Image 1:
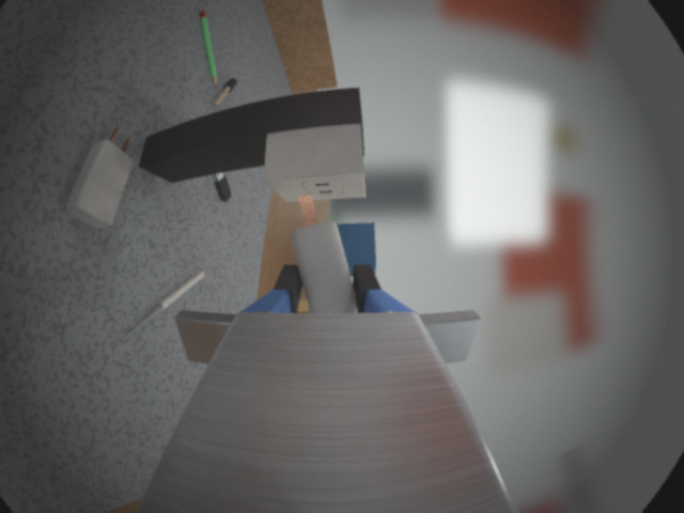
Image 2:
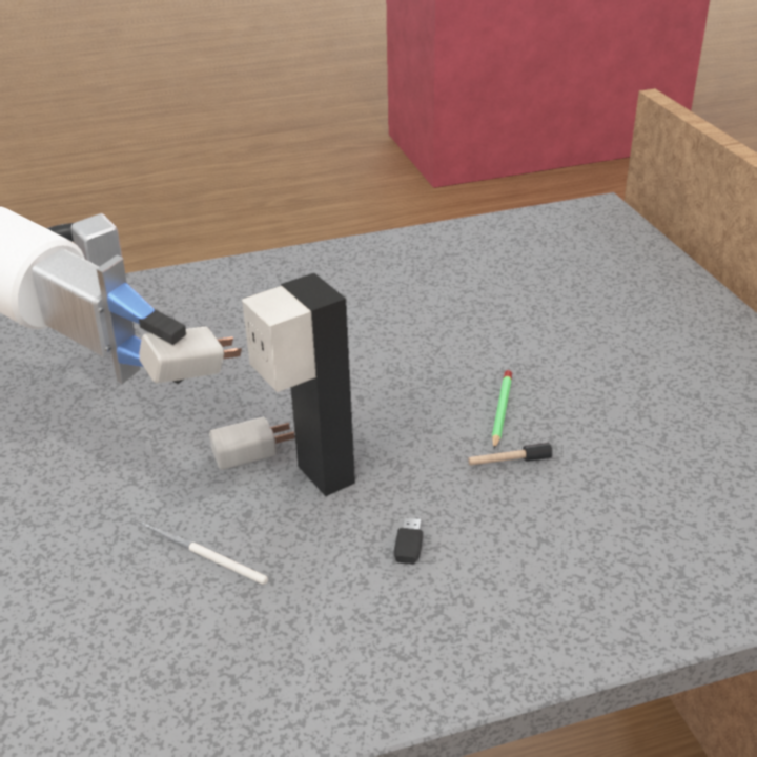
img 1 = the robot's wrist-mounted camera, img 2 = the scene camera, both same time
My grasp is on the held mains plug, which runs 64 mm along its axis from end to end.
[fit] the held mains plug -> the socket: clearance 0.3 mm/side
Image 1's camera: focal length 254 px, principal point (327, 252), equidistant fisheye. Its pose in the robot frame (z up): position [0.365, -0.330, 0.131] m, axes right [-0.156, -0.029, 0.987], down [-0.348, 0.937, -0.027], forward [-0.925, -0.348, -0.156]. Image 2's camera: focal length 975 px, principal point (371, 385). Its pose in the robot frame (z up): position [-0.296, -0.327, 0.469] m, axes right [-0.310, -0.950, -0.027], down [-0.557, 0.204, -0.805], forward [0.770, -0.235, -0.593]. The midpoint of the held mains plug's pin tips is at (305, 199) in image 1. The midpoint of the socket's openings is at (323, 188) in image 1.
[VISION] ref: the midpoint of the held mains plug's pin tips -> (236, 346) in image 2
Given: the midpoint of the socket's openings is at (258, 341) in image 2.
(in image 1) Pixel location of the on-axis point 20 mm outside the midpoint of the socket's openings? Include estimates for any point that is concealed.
(324, 222)
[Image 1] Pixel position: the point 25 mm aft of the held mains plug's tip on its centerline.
(317, 244)
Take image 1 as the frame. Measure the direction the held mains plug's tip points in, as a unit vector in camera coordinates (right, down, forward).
[-0.25, -0.96, 0.11]
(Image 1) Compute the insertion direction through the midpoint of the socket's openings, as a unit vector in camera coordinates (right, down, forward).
[-0.01, -1.00, 0.10]
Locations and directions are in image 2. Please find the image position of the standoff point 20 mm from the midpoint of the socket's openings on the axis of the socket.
(231, 351)
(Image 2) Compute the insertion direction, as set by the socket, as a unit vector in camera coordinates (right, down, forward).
[0.84, -0.34, 0.42]
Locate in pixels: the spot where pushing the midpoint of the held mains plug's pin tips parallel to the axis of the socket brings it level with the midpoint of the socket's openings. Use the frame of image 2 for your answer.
(250, 341)
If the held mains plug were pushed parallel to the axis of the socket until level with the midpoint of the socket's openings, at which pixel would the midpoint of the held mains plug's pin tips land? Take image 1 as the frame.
(305, 181)
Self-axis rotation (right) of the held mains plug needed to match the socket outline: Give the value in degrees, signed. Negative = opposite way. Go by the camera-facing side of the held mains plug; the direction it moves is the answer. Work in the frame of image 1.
-9
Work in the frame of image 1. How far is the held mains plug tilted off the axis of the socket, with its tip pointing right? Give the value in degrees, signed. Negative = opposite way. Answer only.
-14
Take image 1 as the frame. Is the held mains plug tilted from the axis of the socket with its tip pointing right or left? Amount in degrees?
14° left
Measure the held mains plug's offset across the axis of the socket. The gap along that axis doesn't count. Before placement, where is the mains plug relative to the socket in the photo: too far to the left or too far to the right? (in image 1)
It's too far to the left.
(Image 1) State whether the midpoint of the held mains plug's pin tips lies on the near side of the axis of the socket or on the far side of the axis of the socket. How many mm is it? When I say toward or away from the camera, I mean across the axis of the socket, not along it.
11.3 mm to the near side
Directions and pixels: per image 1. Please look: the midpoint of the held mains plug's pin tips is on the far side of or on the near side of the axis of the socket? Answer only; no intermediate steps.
near side
